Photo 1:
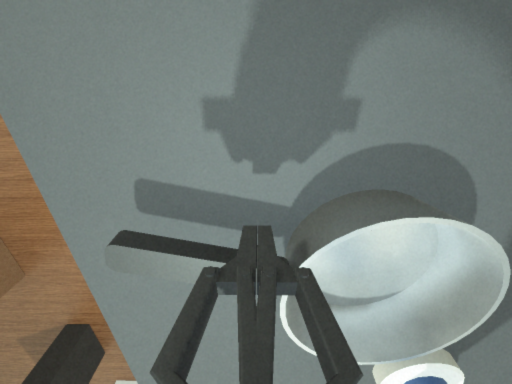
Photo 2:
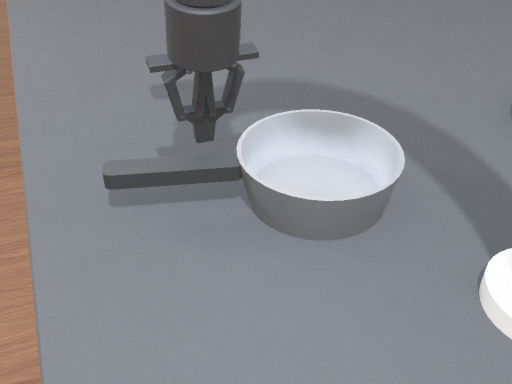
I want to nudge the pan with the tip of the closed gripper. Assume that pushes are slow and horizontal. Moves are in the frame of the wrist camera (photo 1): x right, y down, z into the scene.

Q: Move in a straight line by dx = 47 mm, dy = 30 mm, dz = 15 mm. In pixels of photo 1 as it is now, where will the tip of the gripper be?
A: (332, 275)

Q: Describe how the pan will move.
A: It slides along with almost no turn.

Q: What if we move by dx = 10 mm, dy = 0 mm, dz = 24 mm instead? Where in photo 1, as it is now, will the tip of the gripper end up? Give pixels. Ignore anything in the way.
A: (271, 225)

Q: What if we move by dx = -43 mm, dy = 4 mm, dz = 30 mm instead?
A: (194, 230)

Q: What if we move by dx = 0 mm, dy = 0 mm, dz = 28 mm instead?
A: (256, 224)

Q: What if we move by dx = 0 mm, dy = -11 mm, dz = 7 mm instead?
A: (257, 211)

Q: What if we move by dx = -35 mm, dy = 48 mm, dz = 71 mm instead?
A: (215, 273)

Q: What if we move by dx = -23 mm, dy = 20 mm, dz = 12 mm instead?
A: (218, 261)

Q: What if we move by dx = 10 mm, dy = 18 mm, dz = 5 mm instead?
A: (273, 260)
